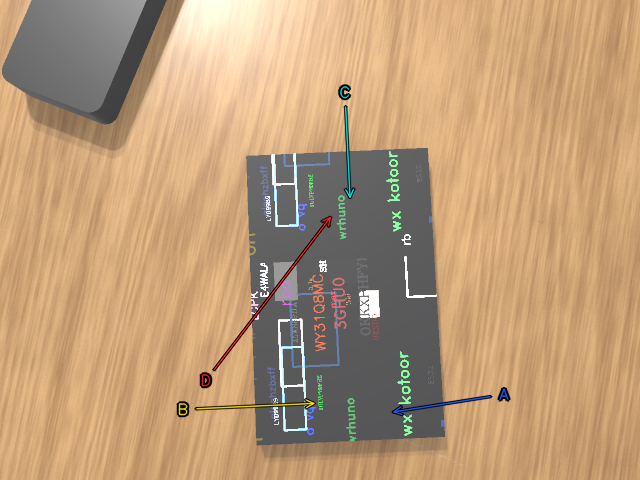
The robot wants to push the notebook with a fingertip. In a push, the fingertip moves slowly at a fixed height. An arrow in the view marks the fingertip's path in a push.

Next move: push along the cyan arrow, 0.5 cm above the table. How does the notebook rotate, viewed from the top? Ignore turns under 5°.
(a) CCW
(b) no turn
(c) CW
b
